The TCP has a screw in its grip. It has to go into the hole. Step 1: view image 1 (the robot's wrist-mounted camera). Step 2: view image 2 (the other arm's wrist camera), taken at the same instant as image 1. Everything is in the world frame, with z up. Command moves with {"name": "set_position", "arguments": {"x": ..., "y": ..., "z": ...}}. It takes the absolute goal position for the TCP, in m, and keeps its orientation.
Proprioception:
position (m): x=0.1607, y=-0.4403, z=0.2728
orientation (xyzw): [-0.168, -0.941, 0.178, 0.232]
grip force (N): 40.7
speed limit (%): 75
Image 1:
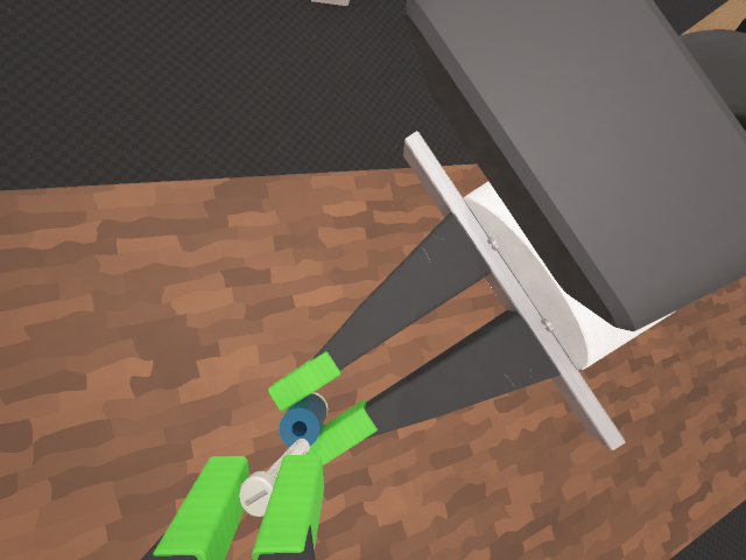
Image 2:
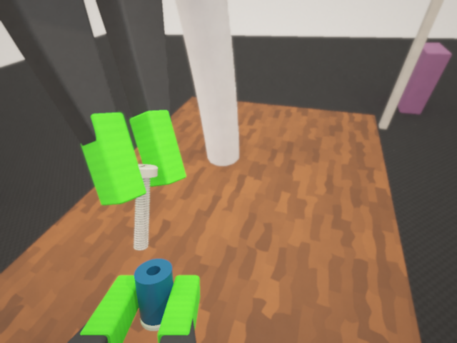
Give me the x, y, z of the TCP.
x=0.1607, y=-0.4403, z=0.2728

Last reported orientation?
[-0.168, -0.941, 0.178, 0.232]
